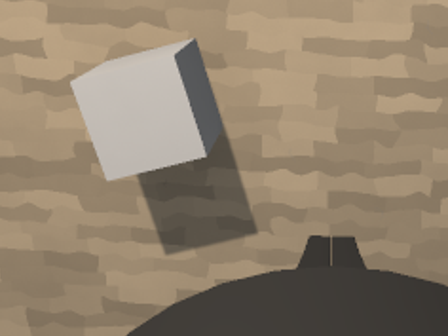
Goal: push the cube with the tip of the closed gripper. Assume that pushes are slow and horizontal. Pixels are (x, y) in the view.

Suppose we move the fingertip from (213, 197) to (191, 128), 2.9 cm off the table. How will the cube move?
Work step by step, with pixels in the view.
In the view, it goes mostly up.
The center of mass is at (153, 106).
The push's line passes right of the center of mass.
Pushing up, right of the center of mass, turns it counterclockwise.
Answer: It slides, and turns counterclockwise by about 15° (seen from above).
